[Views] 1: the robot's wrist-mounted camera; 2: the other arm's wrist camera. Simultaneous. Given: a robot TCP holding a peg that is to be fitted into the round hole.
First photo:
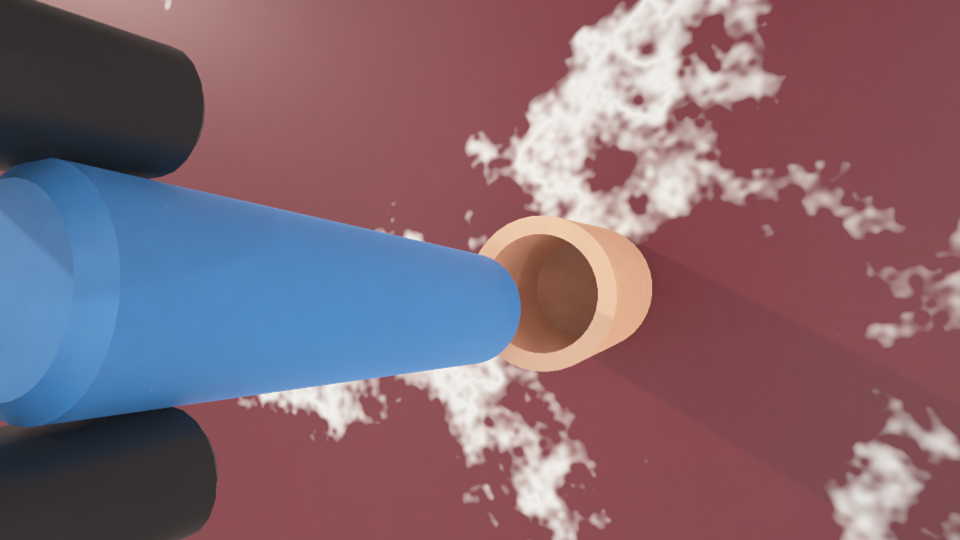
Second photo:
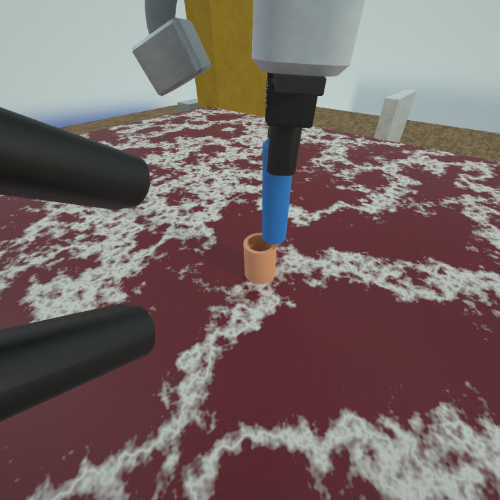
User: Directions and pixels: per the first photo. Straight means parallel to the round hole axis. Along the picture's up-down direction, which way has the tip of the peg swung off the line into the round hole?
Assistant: Downward
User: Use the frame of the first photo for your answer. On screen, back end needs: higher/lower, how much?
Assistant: Lower, 4°
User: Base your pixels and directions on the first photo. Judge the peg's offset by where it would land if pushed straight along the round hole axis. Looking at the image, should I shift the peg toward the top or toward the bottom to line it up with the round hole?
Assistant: Shift it toward the top of the image.
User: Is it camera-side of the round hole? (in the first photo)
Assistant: No.
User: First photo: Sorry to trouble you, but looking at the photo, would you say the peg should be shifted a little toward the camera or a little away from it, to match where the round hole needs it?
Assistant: toward
